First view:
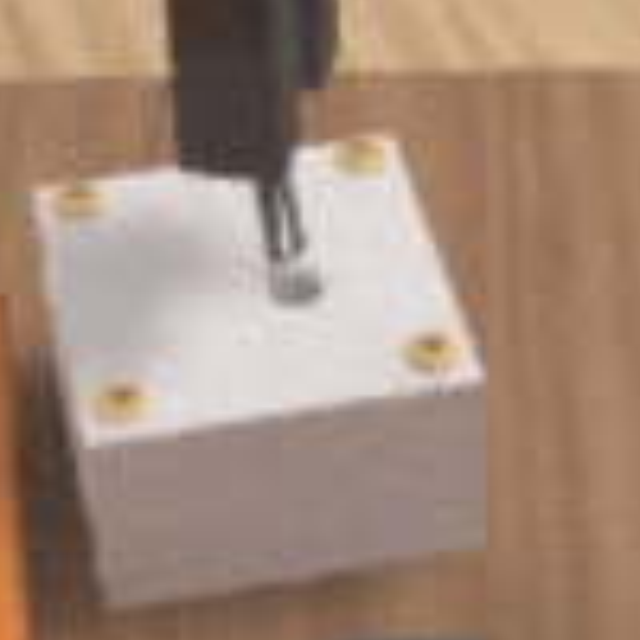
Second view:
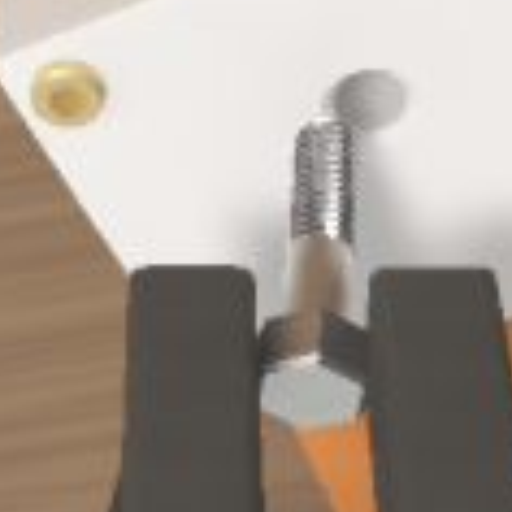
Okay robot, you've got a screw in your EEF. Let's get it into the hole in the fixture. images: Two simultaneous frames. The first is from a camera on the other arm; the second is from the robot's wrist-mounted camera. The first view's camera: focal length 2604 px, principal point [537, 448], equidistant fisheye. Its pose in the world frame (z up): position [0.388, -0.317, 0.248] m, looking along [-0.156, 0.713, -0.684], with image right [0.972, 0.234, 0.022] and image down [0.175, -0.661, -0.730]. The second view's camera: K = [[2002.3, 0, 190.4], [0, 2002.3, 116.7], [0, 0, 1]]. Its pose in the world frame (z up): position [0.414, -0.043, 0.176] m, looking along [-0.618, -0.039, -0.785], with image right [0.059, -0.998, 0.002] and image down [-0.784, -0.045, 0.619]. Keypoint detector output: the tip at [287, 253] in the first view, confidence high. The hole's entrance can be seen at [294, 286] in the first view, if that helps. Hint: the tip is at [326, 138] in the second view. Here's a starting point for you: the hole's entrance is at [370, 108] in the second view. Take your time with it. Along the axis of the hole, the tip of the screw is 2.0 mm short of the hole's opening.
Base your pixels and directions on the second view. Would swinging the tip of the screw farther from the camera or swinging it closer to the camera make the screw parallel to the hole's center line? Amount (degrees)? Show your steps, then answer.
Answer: If it were straight, the screw would be seen about 39° from end-on
It's seen about 48° from end-on
Its tail end leans 48 - 39 = 9° farther from the camera, so its tip points closer to the camera
Answer: 9° farther
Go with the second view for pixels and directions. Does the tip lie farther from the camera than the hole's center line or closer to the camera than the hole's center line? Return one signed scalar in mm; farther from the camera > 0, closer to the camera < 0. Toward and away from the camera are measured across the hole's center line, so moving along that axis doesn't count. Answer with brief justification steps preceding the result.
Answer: The second view: tip at [326, 138], hole at [370, 108]
The first view: tip at [287, 253], hole at [294, 286]
Let g be the gap along the axis, d the offset away from the second view's camera, and s the offset to the right in the second view
s ≈ -4.3 mm
In the second view it looks 2.3 mm out along the axis: 0.62 g + 0.78 d + 0.01 s = 2.3
In the first view it looks -0.8 mm across the axis (right is positive): -0.99 d - 0.15 s = -0.8
Solving: g = 1.9 mm, d = 1.5 mm
Answer: 1.5
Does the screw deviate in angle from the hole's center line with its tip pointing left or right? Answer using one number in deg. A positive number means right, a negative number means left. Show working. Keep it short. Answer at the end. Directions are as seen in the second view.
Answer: Tip at [326, 138]
20 mm back along its center line: [316, 310]
If it were straight, that would be at [340, 286]
The difference has a component of 26.7 px left
At about 11.74 px/mm, that's 26.7 / 11.74 = 2.3 mm
Its tail end leans asin(2.3 / 20) = 7° that way, so its tip points right
Answer: 7
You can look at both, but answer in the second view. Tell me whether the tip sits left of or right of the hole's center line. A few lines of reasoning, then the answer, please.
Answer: Tip at [326, 138], hole at [370, 108]
Gap along the axis ≈ 2.0 mm
Pushed straight in, it lands at [325, 125]
Its miss has a component of 46.7 px left
Scale that way ≈ 10.78 px/mm
Offset = 46.7 / 10.78 = 4.3 mm
Answer: left
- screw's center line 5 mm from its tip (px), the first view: [281, 221]
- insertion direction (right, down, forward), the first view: [-0.02, 0.73, 0.68]
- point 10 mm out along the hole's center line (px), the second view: [379, 177]
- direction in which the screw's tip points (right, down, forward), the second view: [0.09, -0.73, 0.68]
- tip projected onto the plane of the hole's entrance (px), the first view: [287, 264]
